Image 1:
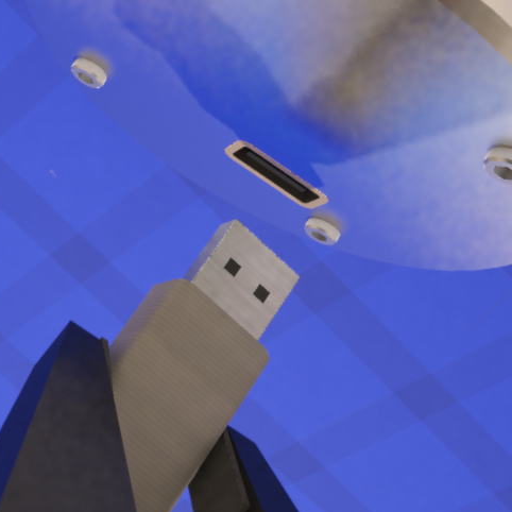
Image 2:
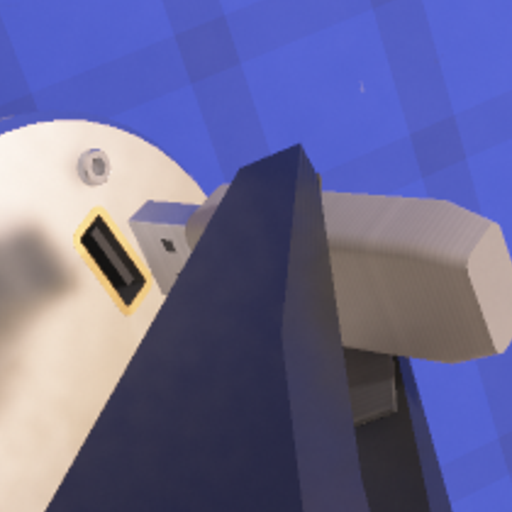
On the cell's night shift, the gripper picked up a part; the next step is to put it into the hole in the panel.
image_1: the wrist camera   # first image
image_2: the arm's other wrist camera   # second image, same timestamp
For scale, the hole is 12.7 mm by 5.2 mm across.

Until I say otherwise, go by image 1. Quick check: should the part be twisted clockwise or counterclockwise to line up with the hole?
counterclockwise
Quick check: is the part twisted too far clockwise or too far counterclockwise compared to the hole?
clockwise
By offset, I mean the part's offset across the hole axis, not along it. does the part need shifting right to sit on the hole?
no
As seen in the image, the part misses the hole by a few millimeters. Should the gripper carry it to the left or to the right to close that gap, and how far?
To the left, 3.2 mm
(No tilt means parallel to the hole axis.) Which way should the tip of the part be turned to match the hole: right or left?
Left
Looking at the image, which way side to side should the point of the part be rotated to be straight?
Left
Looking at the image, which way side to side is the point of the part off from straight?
Right
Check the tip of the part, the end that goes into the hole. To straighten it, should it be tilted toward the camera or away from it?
Toward the camera
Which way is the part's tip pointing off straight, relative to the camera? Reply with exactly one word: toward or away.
away
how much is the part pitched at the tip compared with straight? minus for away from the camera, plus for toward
-7°
